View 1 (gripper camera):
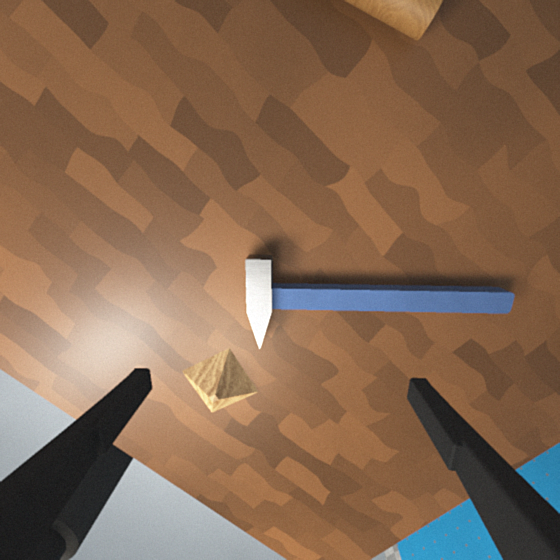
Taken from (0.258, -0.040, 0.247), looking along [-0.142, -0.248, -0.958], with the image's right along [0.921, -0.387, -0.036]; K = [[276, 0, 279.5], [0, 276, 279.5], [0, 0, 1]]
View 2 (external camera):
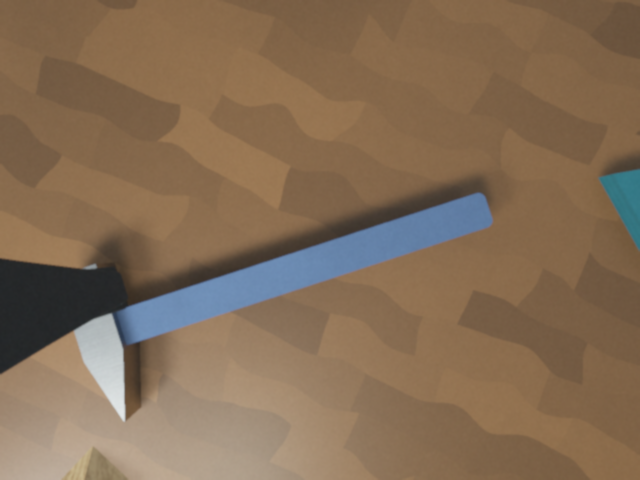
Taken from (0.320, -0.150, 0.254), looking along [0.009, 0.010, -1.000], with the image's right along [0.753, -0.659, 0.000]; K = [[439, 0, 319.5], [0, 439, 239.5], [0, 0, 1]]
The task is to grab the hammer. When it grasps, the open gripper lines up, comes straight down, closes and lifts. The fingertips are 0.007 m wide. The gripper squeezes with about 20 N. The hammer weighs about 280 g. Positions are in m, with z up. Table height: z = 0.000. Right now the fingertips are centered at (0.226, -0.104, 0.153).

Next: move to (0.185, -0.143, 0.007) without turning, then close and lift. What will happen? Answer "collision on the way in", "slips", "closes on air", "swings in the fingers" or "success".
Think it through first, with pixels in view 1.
Open fingertips: (208, 330) and (314, 333)
Their height above the table: 0.007 m
Way in: clear.
The fingers overlap it by 0.015 m from their tips.
Width at the pads: 0.007 m
Once gripped, the pads press on it about 15° from head-on.
Weight: about 280 g
Center of mass: (278, 294), 0.043 m horizontally from the middle of where it's gripped
The pads can hold that.
Answer: success

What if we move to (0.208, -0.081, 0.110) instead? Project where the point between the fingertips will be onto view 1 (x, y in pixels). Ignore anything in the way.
(233, 310)

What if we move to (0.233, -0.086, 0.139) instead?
(276, 325)

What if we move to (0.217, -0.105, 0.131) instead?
(262, 362)

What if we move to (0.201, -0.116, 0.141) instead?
(239, 404)
